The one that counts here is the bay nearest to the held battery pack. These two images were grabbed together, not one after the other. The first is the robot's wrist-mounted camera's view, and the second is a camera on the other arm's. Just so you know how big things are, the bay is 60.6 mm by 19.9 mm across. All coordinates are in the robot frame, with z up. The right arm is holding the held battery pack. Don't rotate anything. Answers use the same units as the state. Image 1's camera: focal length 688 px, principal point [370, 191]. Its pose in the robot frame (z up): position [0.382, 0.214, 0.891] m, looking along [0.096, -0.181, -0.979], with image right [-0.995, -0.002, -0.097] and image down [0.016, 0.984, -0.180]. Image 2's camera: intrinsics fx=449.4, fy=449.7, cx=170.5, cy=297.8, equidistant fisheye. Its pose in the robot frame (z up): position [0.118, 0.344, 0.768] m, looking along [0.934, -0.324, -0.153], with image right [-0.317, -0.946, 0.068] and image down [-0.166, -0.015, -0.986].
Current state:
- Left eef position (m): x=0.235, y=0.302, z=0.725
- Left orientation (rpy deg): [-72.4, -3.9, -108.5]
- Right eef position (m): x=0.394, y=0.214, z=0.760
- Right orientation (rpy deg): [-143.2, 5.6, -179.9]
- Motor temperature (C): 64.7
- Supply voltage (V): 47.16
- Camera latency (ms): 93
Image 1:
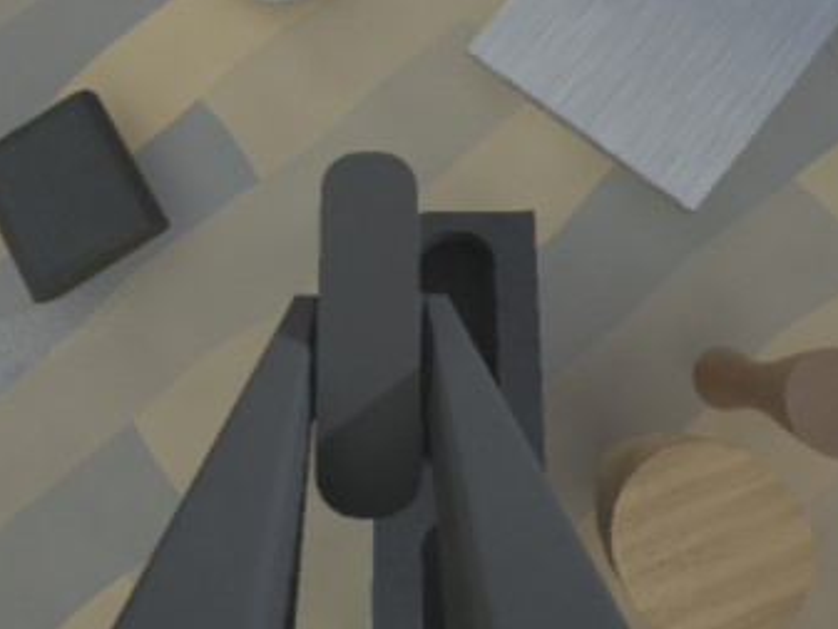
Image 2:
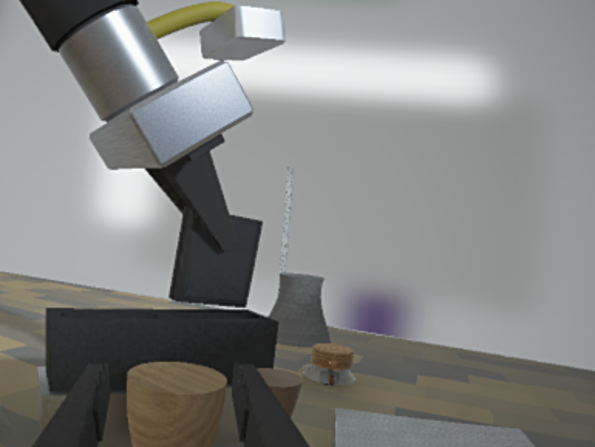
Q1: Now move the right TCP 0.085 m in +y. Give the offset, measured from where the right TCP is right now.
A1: x=0.000, y=0.085, z=0.000
